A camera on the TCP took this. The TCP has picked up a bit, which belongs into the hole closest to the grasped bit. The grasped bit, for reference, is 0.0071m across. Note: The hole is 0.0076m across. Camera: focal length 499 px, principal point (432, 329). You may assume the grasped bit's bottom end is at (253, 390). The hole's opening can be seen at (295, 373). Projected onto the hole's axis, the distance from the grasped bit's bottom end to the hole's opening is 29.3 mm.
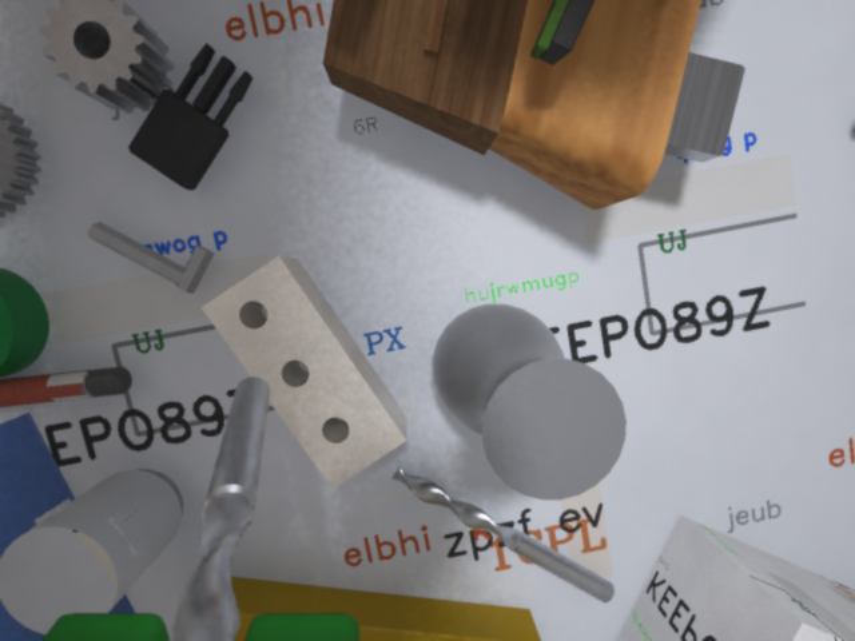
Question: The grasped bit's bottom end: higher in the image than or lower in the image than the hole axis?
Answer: higher
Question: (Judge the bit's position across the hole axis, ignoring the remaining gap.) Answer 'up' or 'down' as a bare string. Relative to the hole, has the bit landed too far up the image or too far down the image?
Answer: up
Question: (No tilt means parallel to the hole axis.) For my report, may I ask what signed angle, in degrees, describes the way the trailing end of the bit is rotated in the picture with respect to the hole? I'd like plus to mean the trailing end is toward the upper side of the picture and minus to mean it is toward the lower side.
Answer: -14°
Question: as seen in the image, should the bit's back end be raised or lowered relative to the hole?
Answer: it should be raised.
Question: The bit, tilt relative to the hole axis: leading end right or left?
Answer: left
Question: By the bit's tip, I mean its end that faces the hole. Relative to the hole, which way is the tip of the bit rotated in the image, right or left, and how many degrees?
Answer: Left, 11 degrees
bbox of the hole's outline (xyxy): [281, 360, 309, 387]
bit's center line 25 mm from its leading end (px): (240, 456)
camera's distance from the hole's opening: 14.3 cm
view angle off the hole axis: 17 degrees
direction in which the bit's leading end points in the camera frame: [-0.24, -0.34, 0.91]
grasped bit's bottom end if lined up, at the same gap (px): (265, 400)
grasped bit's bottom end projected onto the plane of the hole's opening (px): (286, 365)
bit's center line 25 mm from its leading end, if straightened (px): (207, 425)
